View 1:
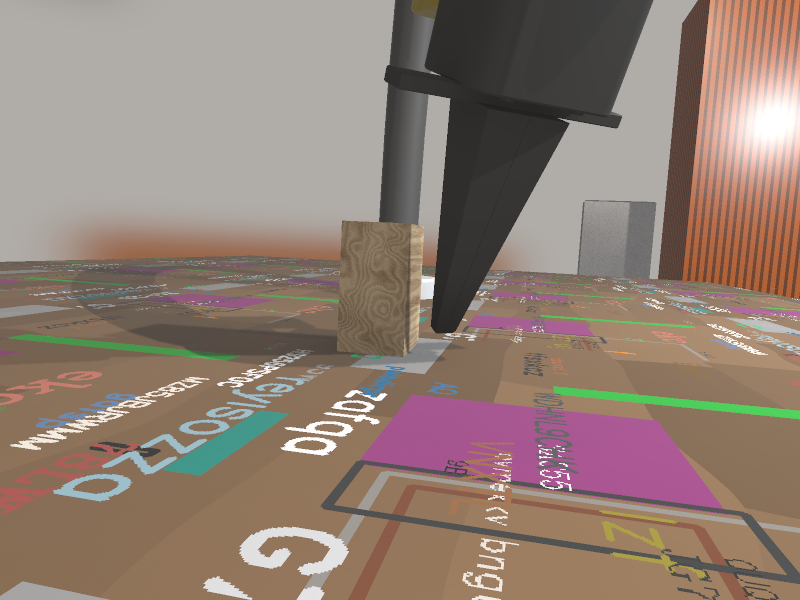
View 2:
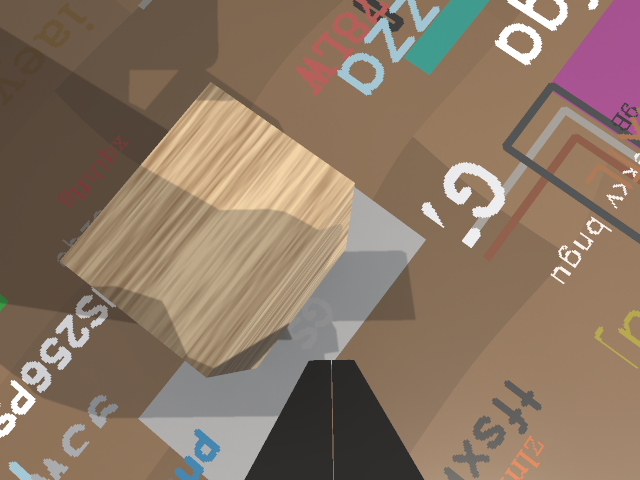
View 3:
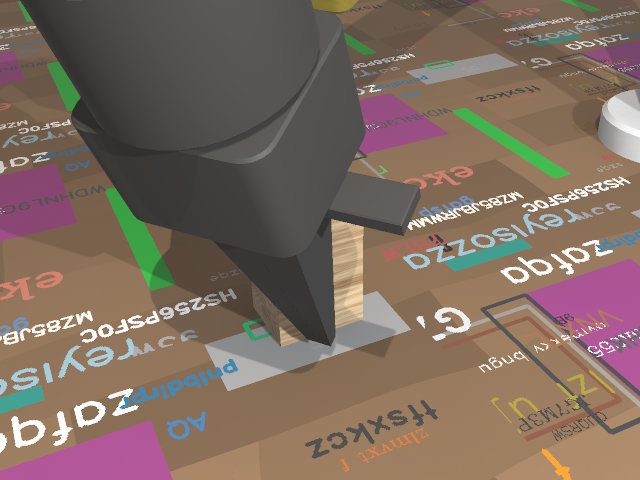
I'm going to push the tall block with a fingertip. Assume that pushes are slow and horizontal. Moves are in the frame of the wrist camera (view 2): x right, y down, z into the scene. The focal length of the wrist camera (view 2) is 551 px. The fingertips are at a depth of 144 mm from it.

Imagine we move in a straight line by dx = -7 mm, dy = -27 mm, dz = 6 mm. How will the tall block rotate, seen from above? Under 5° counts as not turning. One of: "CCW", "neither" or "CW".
CCW

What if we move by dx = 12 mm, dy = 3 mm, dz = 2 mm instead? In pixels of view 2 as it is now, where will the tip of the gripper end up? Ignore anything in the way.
[378, 375]

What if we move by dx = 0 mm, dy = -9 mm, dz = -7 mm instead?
[332, 338]

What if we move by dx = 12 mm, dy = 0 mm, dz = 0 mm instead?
[376, 367]

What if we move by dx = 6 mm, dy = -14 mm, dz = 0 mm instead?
[354, 312]
